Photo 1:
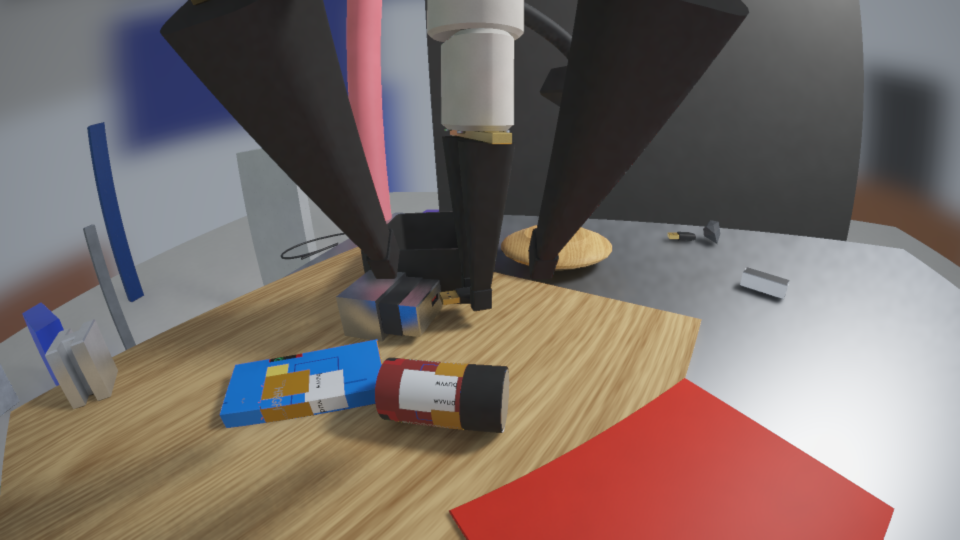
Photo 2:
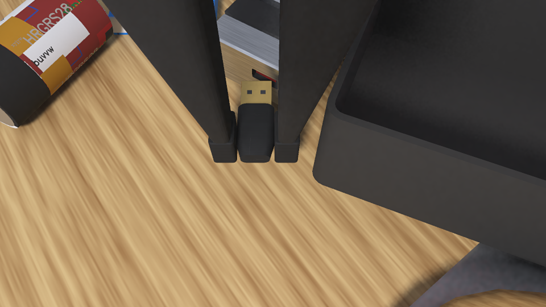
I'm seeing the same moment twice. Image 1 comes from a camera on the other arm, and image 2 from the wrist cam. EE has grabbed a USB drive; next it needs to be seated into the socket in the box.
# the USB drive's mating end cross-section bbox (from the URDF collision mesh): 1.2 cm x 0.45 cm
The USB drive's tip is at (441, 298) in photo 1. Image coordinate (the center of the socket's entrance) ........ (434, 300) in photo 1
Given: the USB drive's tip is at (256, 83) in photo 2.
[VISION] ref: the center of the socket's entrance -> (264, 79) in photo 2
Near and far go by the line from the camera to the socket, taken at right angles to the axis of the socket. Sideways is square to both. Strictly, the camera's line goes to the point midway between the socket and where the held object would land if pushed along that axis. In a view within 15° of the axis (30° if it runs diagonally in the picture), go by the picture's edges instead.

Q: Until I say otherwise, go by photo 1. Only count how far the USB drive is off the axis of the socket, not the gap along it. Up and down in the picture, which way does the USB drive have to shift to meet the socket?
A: Down

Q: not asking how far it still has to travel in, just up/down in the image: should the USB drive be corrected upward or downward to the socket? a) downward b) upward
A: a

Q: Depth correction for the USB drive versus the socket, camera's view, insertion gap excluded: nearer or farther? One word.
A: farther

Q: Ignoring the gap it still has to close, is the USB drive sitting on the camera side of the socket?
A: Yes

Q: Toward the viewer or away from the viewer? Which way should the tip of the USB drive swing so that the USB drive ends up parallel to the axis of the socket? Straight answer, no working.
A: away

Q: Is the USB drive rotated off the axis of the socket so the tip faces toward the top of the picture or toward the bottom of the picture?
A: down
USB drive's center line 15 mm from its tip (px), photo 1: (461, 296)
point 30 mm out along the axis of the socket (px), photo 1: (475, 303)
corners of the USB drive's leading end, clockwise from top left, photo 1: (439, 292), (442, 299), (443, 305), (439, 298)
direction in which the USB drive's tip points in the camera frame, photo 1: [-0.95, 0.12, -0.28]
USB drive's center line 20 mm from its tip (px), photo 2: (255, 126)
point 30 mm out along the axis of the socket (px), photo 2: (221, 129)
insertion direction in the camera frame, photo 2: [0.54, -0.72, 0.43]
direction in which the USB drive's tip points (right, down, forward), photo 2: [0.00, -0.89, 0.46]
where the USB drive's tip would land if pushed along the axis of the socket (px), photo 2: (263, 75)
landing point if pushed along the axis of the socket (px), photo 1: (434, 298)

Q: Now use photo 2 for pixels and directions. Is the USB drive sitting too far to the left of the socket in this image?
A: Yes

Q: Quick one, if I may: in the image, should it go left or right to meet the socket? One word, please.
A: right
